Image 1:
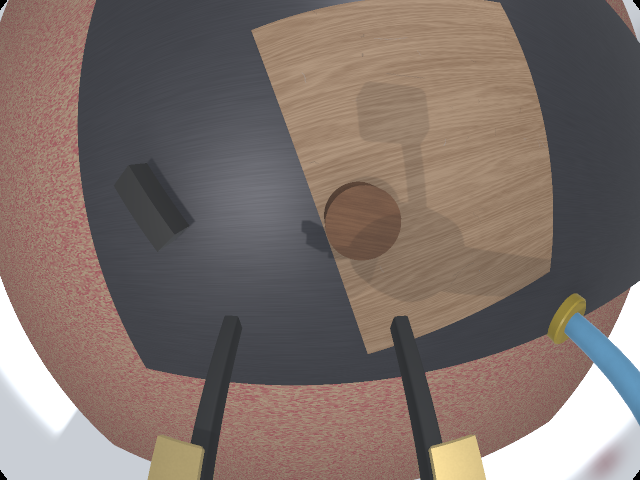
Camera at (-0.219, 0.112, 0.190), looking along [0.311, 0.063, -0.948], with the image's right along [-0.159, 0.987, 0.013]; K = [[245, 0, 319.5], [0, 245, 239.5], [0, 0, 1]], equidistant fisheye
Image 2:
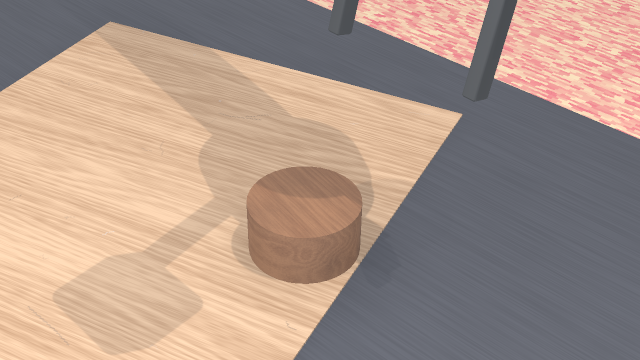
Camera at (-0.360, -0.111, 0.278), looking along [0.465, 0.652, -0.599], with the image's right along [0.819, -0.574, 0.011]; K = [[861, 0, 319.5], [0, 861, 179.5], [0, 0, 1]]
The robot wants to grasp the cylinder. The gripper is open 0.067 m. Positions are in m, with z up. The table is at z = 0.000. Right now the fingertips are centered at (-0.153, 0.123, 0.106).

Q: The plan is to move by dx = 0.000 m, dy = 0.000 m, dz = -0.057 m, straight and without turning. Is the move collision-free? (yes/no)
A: yes
